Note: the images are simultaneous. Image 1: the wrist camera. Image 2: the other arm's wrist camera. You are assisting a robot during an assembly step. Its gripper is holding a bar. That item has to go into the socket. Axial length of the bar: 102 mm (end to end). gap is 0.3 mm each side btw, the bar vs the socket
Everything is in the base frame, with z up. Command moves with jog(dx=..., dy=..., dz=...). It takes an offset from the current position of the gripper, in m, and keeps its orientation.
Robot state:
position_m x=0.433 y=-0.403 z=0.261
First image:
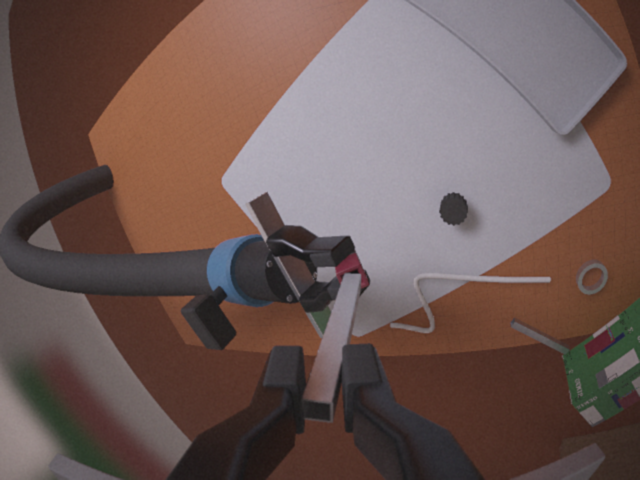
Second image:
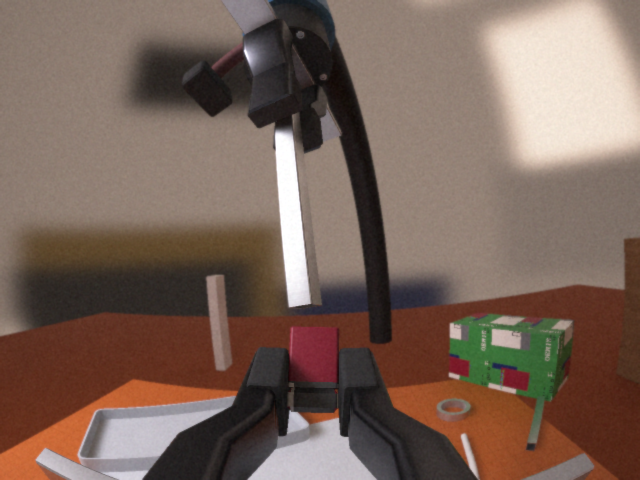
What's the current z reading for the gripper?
0.261 m
